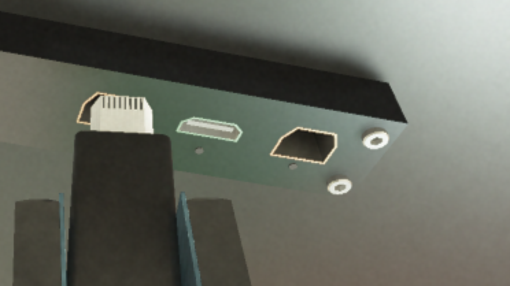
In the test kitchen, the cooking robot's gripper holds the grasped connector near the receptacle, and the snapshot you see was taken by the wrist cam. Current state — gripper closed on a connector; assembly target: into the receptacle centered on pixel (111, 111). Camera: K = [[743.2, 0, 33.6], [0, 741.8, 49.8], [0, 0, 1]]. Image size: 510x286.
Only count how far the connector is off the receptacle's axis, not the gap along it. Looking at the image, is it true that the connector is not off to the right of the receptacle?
No
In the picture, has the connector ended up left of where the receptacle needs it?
No
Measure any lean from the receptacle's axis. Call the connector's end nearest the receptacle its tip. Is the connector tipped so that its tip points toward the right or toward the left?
Its tip points toward the right.
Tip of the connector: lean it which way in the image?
Left
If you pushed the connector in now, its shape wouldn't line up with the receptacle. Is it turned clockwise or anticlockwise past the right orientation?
It's turned anticlockwise past it.
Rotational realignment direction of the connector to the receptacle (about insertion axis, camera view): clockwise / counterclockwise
clockwise
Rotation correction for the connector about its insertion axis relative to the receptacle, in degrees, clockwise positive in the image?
+13
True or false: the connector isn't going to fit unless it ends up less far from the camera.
False
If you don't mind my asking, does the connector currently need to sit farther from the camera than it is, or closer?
farther
